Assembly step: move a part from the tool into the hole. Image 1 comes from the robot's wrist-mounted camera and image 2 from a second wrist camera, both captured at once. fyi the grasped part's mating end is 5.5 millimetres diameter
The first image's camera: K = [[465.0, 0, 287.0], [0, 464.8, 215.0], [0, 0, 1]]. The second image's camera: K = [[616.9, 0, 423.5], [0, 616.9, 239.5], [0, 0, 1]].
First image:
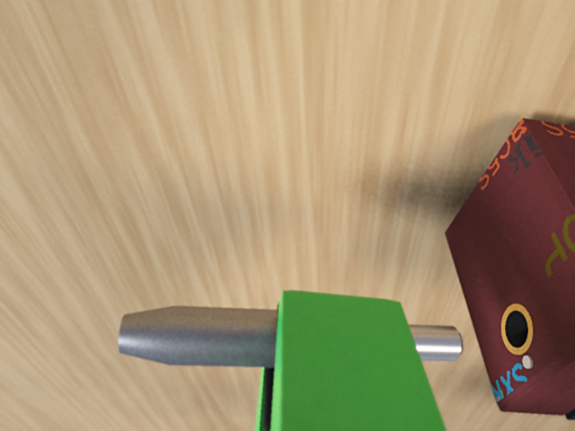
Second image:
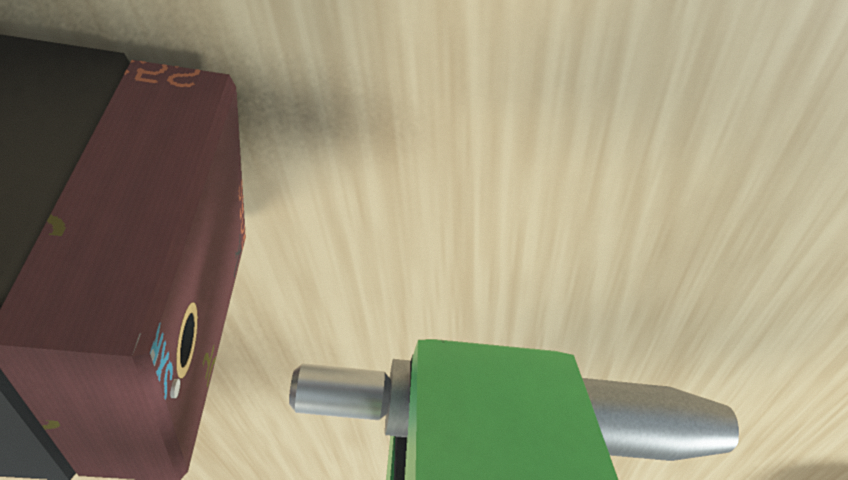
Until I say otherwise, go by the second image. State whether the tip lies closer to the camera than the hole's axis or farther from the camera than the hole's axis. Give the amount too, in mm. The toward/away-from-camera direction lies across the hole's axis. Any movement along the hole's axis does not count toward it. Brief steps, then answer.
The second image: tip at x=291, y=387, hole at x=187, y=339
The first image: tip at x=457, y=343, hole at x=516, y=329
Let g be the gap along the axis, d the offset away from the second image's camera, and s the offset downward in the second image
s ≈ 4.1 mm
In the second image it looks 11.8 mm out along the axis: 0.98 g + 0.21 d - 0.01 s = 11.8
In the first image it looks 3.1 mm across the axis (down is positive): -0.86 d + 0.52 s = 3.1
Solving: g = 12.3 mm, d = -1.1 mm
Answer: Closer, 1.1 mm
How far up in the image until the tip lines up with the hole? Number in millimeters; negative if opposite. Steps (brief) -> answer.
Tip at x=291, y=387, hole at x=187, y=339
Gap along the axis ≈ 12.3 mm
Pushed straight in, it lands at x=178, y=377
Its miss has a component of 38.3 px down in the image
Scale that way ≈ 9.22 px/mm
Offset = 38.3 / 9.22 = 4.2 mm
Answer: 4.2
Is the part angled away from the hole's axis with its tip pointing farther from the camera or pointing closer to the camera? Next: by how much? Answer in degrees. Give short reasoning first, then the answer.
Tip at x=291, y=387
50 mm back along its center line: x=714, y=427
If it were straight, that would be at x=701, y=421
The difference has a component of 13.8 px closer to the camera
At about 5.01 px/mm, that's 13.8 / 5.01 = 2.8 mm
Its back end leans asin(2.8 / 50) = 3° that way, so its tip points farther from the camera
Answer: Farther, 3 deg
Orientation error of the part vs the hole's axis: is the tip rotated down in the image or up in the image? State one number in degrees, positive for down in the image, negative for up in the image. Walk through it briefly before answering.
Tip at x=291, y=387
50 mm back along its center line: x=714, y=427
If it were straight, that would be at x=701, y=421
The difference has a component of 4.2 px down in the image
At about 8.56 px/mm, that's 4.2 / 8.56 = 0.5 mm
Its back end leans asin(0.5 / 50) = 1° that way, so its tip points up in the image
Answer: -1
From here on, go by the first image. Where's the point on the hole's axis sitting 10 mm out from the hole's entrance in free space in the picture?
x=461, y=323
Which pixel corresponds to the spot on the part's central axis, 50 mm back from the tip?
x=132, y=333
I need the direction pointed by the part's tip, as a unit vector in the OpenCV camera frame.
[0.99, 0.06, 0.13]
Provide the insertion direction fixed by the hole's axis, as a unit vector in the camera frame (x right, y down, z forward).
[0.98, 0.12, 0.13]
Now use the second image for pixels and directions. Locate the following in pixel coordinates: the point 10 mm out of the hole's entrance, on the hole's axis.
x=276, y=348
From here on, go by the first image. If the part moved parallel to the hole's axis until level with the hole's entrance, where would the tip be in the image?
x=528, y=349
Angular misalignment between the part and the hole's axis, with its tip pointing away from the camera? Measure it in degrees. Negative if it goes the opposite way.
-1
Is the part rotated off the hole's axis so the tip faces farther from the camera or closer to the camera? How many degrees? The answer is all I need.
Closer, 1 deg
